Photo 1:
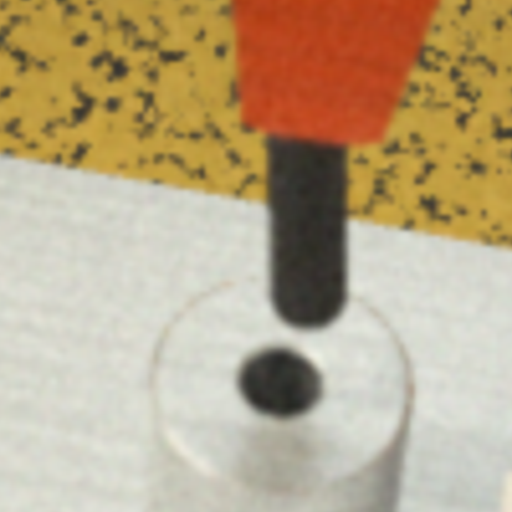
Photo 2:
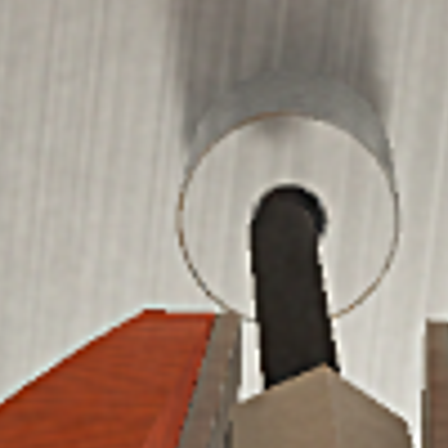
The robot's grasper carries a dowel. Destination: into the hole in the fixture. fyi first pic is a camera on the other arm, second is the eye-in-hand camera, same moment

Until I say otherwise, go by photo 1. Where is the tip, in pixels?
(308, 297)

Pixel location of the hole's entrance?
(281, 379)

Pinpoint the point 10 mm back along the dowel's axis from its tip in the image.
(307, 205)

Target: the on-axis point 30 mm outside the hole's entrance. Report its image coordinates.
(309, 78)

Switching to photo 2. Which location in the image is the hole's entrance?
(288, 221)

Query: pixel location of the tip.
(281, 232)

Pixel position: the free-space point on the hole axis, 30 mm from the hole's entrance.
(284, 330)

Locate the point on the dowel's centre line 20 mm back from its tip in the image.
(294, 324)

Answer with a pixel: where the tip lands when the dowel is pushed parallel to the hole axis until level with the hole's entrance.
(283, 206)

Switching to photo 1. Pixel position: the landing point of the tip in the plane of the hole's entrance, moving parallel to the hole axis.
(300, 375)

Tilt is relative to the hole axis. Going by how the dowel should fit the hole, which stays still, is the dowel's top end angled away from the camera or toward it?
The top end is angled 3 degrees toward the camera.

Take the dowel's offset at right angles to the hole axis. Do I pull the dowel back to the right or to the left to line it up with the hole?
left

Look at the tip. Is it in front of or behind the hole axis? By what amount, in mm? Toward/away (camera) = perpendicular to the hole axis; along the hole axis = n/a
0.4 mm behind

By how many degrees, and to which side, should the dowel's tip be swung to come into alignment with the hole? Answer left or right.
3 degrees, left

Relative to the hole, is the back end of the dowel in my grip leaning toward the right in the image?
No
